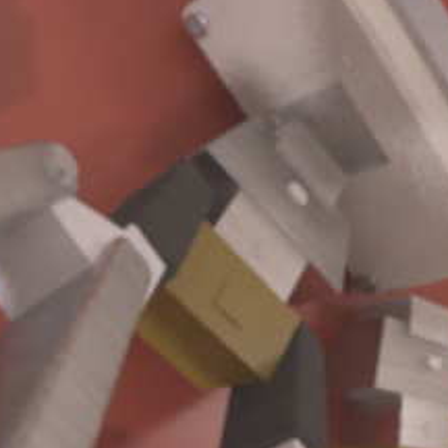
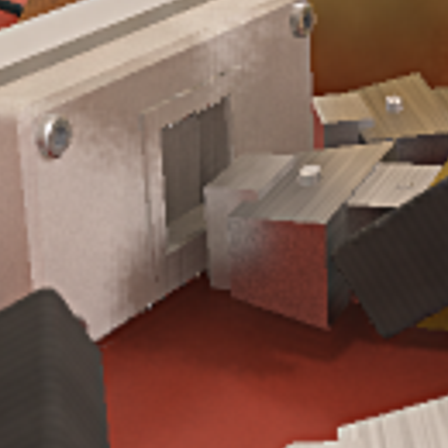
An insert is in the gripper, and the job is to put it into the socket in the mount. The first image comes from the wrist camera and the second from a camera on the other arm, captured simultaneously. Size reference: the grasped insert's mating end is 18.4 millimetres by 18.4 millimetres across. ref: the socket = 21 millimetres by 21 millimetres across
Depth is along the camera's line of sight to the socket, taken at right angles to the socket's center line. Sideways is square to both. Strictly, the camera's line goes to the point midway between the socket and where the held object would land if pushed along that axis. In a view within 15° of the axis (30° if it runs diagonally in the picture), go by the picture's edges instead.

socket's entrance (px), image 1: [329, 138]
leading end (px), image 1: [296, 160]
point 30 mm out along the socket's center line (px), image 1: [257, 208]
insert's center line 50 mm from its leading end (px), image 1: [191, 327]
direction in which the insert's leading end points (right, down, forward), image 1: [0.38, -0.69, 0.61]
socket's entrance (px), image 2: [200, 172]
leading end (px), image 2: [225, 218]
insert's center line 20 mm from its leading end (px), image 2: [335, 227]
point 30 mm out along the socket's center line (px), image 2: [352, 196]
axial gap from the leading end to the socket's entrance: 4.6 mm
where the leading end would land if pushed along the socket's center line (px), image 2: [203, 215]
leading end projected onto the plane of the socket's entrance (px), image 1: [306, 151]

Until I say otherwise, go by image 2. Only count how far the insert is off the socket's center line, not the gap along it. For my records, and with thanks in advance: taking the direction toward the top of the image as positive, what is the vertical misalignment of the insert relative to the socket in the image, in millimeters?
-7.2 mm

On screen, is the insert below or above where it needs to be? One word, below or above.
below

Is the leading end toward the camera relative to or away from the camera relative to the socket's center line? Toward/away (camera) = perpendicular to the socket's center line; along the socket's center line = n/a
away

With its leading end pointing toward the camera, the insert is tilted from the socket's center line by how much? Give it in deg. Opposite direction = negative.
10

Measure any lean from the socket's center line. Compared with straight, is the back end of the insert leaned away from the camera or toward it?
Away from the camera

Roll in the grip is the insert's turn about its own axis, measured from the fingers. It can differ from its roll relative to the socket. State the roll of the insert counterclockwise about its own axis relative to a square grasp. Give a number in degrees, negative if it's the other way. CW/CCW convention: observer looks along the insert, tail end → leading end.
0

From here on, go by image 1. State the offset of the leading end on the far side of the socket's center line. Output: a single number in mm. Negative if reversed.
7.9
